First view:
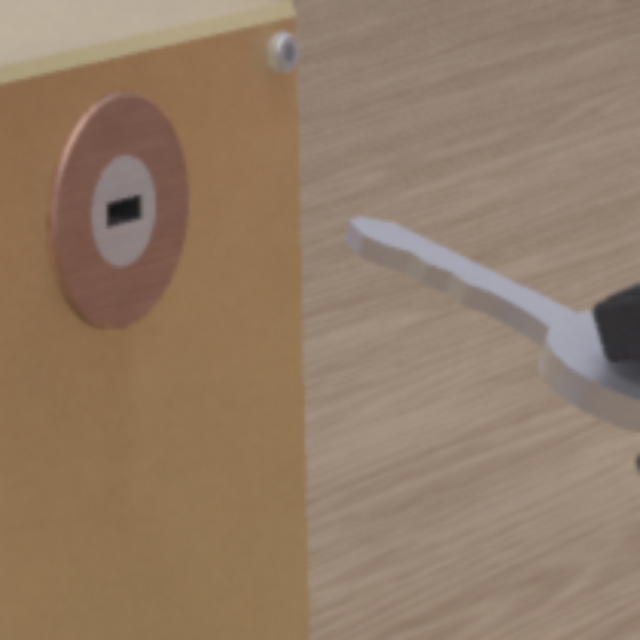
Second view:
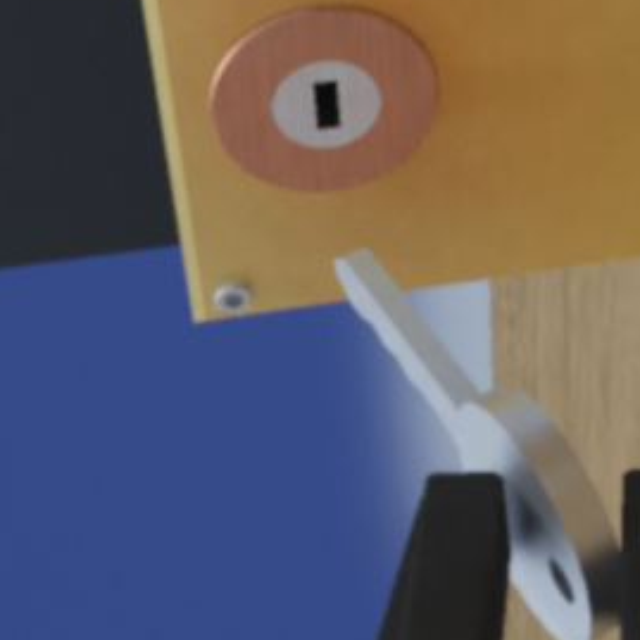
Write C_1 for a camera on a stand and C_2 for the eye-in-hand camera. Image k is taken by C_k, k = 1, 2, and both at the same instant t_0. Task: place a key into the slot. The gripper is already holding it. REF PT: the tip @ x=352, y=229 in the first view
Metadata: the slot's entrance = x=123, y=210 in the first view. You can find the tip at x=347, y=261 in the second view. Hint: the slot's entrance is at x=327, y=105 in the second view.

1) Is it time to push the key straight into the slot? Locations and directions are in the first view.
No. Tilt the key's tail end 20° up in the image and 4° closer to the camera, pivoting on its tip. Turn it 4° clockwise, as seen from its tail end. Shift the key 0.7 mm closer to the camera. Then push it straight in.
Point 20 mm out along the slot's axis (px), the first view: x=274, y=224
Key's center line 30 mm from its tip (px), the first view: x=583, y=343
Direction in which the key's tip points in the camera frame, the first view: [-0.69, -0.40, 0.61]
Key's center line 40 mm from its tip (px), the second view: x=551, y=532
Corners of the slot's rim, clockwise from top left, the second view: x=312, y=82, x=337, y=79, x=341, y=127, x=316, y=129
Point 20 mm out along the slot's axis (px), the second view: x=340, y=209
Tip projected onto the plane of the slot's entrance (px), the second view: x=326, y=100
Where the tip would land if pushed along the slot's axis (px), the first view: x=127, y=209
